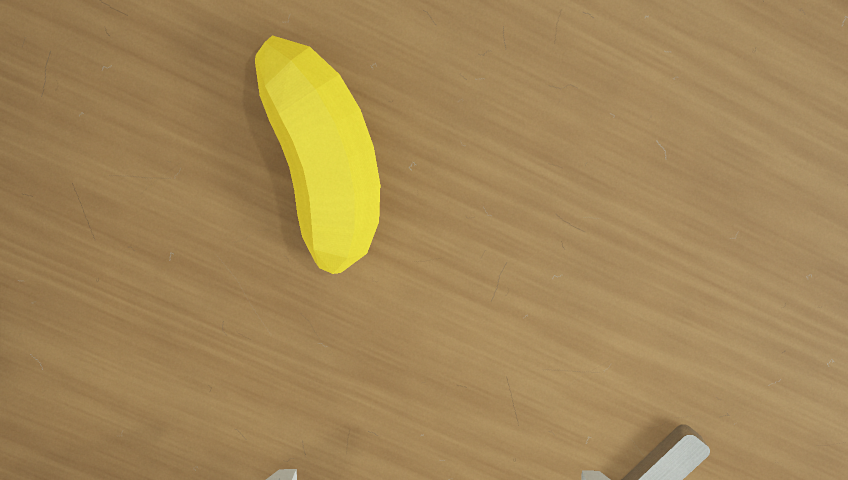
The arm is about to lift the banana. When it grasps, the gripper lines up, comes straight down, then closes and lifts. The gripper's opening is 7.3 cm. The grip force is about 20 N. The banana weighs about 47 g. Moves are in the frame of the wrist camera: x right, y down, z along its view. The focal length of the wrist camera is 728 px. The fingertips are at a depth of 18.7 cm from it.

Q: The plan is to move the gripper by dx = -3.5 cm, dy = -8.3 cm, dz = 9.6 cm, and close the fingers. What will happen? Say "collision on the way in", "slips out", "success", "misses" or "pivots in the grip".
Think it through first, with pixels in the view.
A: Open fingertips: [249, 184] and [436, 183]
Their height above the table: 0.9 cm
Way in: clear.
The fingers overlap it by 1.9 cm from their tips.
Width at the pads: 3.3 cm
Once gripped, the pads press on it about 5° from head-on.
Weight: about 47 g
Center of mass: [323, 158], 1.2 cm horizontally from the middle of where it's gripped
The pads can hold that.
Answer: success
